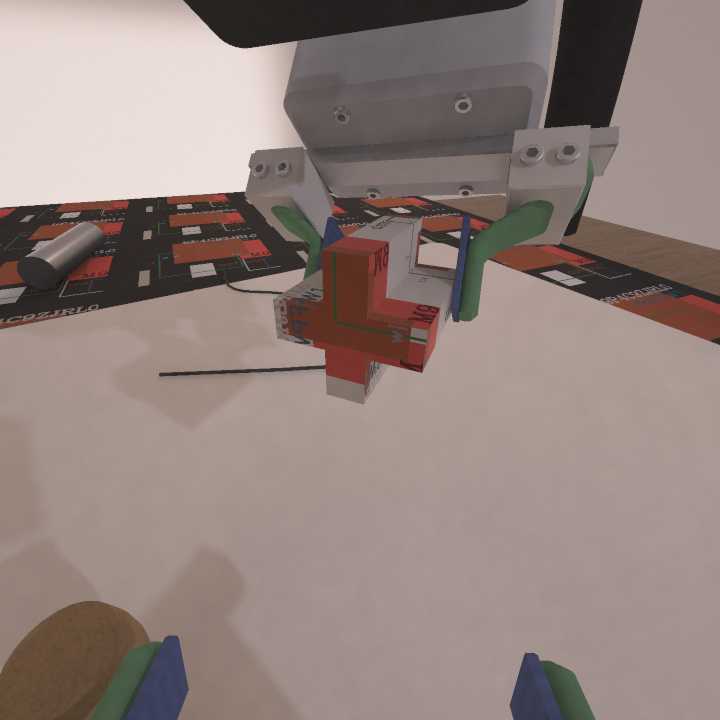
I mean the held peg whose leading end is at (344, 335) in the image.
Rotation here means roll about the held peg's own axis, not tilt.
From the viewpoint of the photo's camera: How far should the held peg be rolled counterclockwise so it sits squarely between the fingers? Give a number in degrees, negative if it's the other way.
+5

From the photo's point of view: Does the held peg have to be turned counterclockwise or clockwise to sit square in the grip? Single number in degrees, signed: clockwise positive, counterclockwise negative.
-5

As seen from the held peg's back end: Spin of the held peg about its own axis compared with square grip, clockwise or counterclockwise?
counterclockwise

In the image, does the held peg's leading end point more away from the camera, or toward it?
toward
